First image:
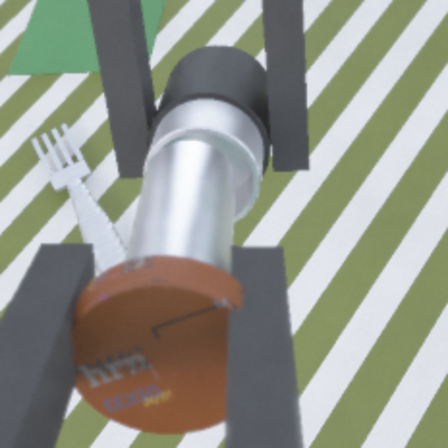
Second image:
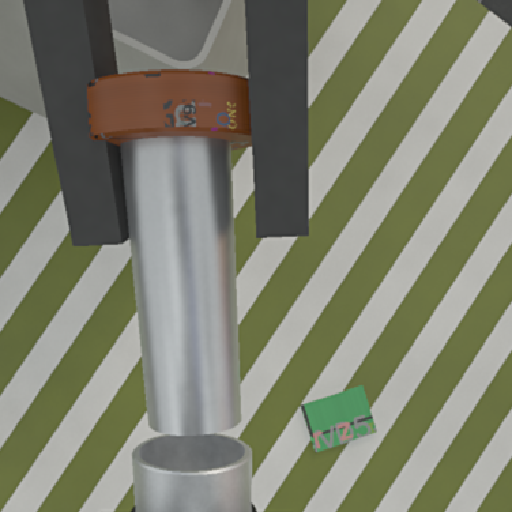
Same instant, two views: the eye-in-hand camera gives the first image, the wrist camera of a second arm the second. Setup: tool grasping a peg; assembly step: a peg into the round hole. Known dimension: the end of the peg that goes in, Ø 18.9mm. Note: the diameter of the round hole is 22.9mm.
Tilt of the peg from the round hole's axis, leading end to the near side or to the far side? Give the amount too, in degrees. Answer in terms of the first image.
0°
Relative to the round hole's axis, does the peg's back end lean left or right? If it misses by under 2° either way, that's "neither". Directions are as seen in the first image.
Right
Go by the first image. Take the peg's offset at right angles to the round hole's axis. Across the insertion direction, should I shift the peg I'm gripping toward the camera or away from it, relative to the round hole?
I should shift it away from the camera.
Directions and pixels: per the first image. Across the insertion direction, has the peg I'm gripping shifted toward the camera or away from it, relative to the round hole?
It has shifted toward the camera.
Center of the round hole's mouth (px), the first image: (201, 180)
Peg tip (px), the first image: (190, 181)
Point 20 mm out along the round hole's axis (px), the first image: (191, 228)
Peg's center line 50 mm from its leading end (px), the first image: (168, 335)
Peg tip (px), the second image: (195, 421)
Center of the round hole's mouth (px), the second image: (192, 450)
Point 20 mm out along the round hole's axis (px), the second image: (190, 357)
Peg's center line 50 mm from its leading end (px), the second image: (175, 139)
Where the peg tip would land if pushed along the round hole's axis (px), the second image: (196, 457)
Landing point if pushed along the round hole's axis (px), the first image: (194, 164)
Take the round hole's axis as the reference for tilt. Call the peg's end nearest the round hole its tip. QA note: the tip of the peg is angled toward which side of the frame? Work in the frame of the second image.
Right
